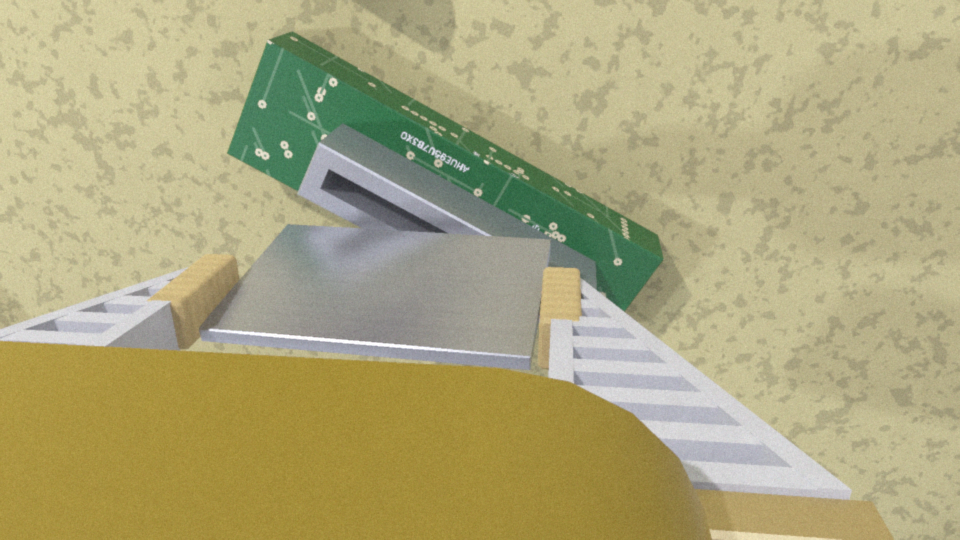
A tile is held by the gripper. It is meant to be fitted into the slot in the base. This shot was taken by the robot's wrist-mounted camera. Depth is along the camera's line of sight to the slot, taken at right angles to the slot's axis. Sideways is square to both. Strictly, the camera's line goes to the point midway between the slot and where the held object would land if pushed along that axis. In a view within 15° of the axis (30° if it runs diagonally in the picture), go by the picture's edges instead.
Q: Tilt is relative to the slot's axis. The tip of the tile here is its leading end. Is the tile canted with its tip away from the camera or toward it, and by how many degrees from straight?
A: Tip toward the camera, 6.1°
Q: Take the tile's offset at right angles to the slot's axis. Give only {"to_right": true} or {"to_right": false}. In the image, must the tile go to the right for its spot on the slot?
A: {"to_right": true}
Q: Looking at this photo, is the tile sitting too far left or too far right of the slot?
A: It's sitting too far left.
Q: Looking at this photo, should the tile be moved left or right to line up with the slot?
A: It should be moved right.
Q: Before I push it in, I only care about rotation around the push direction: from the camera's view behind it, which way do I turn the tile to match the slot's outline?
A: Clockwise
